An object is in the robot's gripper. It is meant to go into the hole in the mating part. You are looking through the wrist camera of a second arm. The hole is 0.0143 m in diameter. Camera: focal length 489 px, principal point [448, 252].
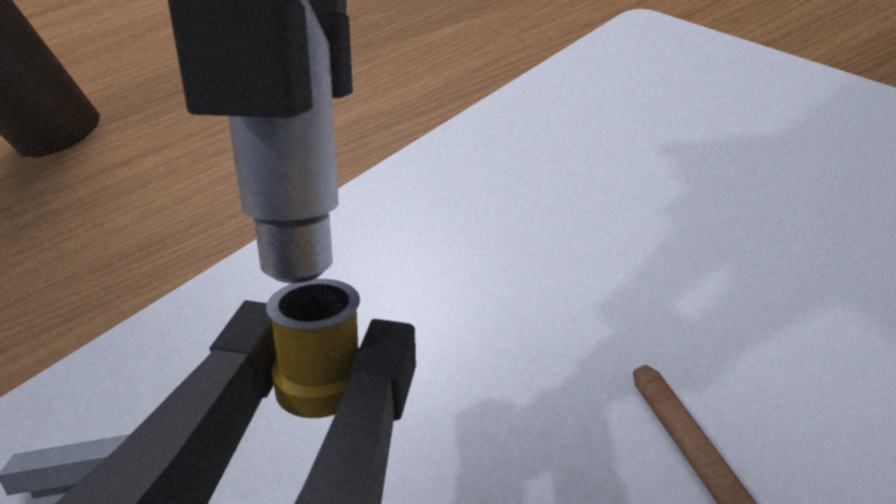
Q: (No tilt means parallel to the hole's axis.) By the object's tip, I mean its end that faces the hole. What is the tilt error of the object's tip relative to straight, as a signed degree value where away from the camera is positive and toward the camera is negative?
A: -5°
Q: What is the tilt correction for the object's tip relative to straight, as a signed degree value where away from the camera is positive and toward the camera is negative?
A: +5°
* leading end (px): [298, 272]
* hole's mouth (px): [314, 301]
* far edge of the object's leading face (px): [297, 263]
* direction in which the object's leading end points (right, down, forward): [-0.02, 0.92, 0.39]
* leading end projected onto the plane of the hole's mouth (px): [301, 302]
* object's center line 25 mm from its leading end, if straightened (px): [285, 148]
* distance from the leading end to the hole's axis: 3 mm
